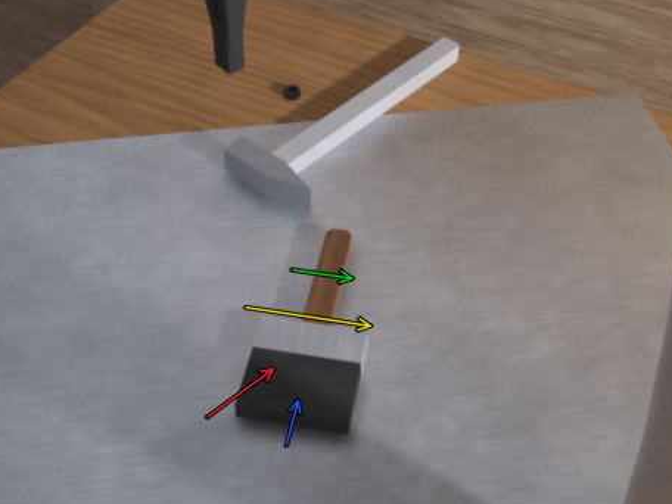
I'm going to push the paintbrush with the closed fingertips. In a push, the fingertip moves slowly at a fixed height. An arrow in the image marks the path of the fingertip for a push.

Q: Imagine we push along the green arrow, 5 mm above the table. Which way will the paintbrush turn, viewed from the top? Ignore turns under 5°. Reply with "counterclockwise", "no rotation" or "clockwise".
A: clockwise

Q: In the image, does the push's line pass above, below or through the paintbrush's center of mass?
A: Above it

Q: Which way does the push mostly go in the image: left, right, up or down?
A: right

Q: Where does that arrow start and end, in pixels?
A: From (291, 269) to (351, 278)
